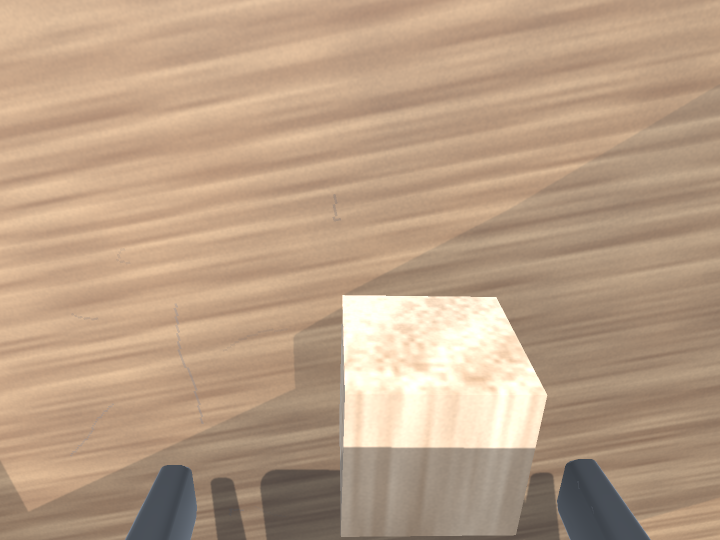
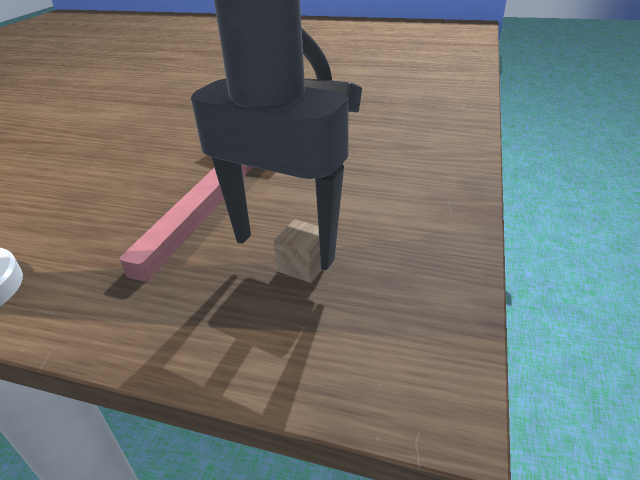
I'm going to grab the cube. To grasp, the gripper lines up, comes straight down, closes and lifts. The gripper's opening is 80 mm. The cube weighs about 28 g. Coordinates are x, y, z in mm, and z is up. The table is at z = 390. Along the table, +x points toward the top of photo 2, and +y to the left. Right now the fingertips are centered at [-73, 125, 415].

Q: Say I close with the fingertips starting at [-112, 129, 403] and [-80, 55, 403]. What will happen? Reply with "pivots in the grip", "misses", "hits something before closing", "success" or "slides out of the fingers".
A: misses
